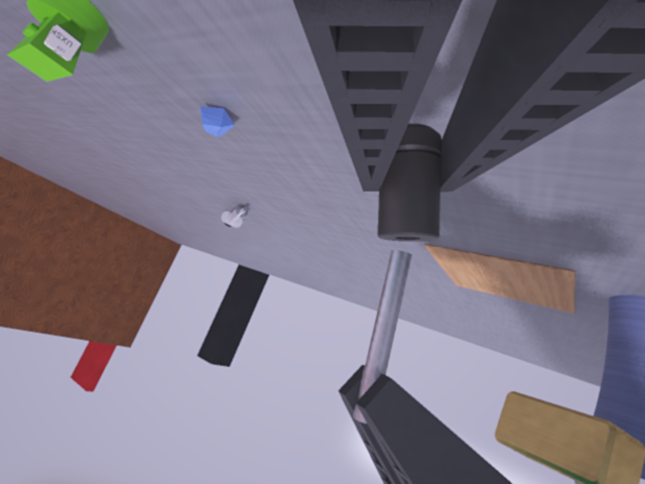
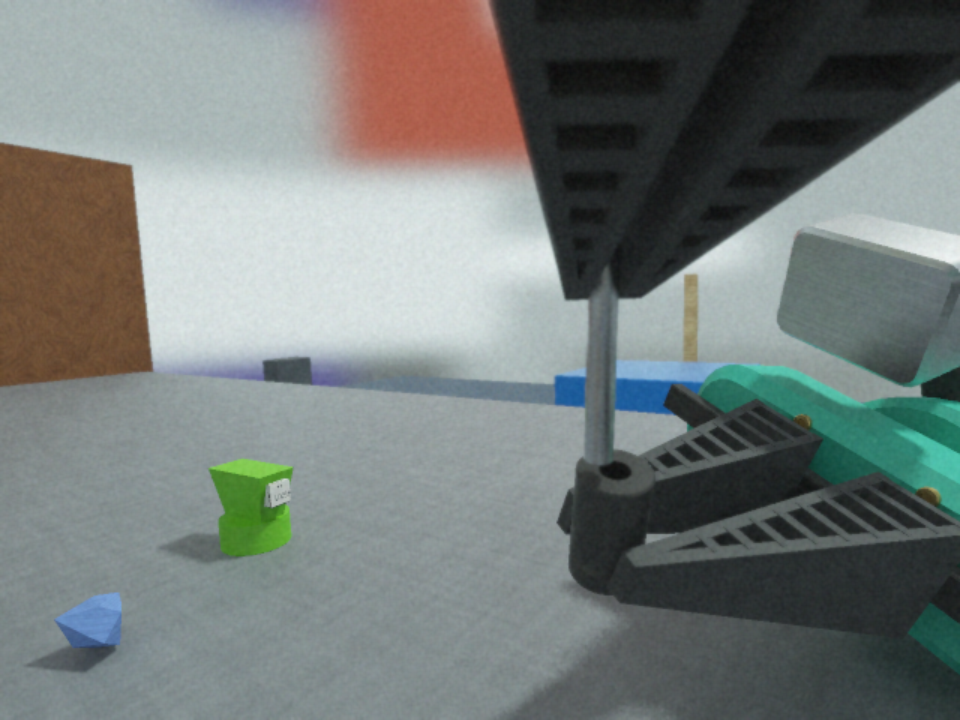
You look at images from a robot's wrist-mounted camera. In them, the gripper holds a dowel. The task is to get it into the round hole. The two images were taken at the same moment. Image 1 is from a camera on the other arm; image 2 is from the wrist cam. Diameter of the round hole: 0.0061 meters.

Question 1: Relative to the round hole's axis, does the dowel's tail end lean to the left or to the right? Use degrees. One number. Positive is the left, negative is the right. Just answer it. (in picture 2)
4
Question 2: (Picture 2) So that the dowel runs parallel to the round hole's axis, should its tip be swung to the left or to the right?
Left
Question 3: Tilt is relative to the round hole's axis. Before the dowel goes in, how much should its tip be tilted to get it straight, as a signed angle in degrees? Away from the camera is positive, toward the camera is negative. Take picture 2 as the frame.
+12°
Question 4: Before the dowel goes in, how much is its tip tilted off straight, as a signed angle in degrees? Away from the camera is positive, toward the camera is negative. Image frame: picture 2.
-12°
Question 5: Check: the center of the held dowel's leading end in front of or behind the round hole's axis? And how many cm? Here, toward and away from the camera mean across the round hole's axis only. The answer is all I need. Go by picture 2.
In front, 0.19 cm
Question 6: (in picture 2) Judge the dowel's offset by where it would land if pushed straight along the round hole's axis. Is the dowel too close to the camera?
Yes.
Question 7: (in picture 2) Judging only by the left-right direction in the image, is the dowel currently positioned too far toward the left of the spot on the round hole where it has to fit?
Yes
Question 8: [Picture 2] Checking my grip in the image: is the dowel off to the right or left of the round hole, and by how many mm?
Left, 3.3 mm
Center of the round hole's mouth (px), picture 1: [407, 238]
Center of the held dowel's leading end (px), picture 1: [401, 253]
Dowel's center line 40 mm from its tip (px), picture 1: [364, 416]
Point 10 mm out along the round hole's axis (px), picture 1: [406, 279]
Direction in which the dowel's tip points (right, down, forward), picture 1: [0.25, -0.95, 0.17]
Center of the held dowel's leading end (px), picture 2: [598, 458]
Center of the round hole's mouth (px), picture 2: [615, 470]
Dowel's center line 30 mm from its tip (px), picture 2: [602, 295]
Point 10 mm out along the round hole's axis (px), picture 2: [620, 425]
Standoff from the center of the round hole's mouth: 0.34 cm
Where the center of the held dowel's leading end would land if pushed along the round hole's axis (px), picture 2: [597, 473]
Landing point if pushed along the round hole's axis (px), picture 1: [402, 239]
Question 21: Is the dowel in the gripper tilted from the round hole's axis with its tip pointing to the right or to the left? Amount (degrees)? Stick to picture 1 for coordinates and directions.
Right, 11 degrees
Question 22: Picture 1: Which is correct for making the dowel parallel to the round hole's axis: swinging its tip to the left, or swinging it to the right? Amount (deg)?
Left, 11 degrees
